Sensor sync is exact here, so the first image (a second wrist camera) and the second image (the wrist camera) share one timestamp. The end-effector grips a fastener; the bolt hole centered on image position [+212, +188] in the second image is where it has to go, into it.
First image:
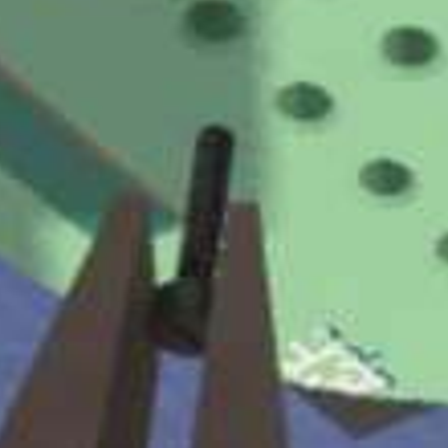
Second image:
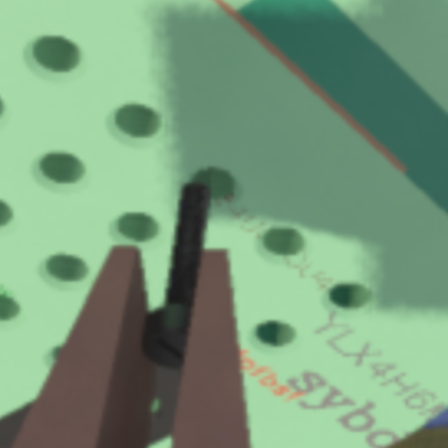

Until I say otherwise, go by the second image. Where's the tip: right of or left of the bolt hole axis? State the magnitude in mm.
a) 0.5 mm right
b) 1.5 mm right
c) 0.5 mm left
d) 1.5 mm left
d
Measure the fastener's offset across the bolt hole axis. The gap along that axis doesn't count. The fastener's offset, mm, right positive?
-1.5 mm
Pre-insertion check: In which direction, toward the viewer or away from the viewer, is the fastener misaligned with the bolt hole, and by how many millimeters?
Toward the viewer, 5.4 mm
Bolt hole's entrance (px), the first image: (215, 27)
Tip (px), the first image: (216, 136)
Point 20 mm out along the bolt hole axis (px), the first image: (184, 224)
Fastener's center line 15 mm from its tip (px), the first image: (193, 287)
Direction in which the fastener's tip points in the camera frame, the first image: [0.03, -0.77, 0.64]
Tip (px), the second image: (196, 191)
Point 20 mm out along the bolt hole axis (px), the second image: (190, 344)
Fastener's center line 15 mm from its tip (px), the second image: (178, 312)
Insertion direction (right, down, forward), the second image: [0.03, -0.77, 0.64]
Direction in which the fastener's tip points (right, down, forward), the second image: [0.02, -0.77, 0.64]
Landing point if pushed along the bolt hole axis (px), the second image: (202, 147)
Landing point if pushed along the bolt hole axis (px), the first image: (225, 81)
